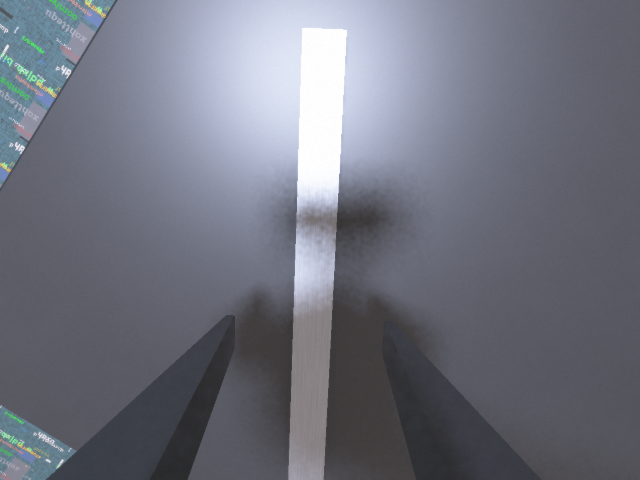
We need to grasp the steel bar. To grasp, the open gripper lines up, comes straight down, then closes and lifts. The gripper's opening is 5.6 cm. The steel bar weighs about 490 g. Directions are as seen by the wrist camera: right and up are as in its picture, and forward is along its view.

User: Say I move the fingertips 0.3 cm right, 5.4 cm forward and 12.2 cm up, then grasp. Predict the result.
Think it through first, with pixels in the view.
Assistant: Open fingertips: (260, 62) and (373, 67)
Their height above the table: 0.3 cm
Way in: clear.
The fingers overlap it by 0.9 cm from their tips.
Width at the pads: 2.0 cm
Once gripped, the pads press on it head-on.
Weight: about 490 g
Center of mass: (314, 280), 11.1 cm horizontally from the middle of where it's gripped
That's more twist than the pads can resist.
Answer: It swings in the fingers, since they grip too far from its center of mass.
